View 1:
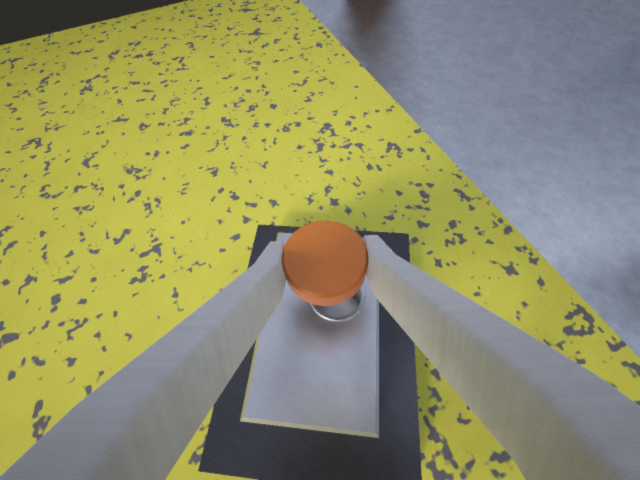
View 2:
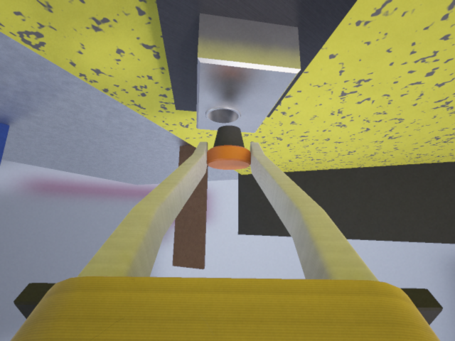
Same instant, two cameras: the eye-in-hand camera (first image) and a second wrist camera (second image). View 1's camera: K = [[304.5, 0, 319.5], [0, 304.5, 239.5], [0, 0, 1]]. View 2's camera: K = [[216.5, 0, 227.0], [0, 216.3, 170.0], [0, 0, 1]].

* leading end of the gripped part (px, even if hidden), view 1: x=326, y=283
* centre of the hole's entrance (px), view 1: x=336, y=292
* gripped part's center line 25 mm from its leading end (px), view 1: x=324, y=257
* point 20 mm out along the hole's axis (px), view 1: x=337, y=274
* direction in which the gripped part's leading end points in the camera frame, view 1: [0.04, 0.51, 0.86]
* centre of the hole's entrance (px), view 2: x=223, y=116
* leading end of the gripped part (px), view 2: x=229, y=130
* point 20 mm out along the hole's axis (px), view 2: x=222, y=142
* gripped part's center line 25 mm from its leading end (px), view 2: x=228, y=163
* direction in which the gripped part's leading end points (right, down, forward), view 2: [0.01, -0.98, 0.21]
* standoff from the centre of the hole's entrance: 11 mm
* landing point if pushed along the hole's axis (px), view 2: x=229, y=116
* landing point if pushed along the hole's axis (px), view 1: x=327, y=292
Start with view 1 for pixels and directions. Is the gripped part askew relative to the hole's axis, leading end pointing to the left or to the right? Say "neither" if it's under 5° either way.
neither
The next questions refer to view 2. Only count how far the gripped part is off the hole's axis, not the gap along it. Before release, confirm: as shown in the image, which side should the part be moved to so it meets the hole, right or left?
Left
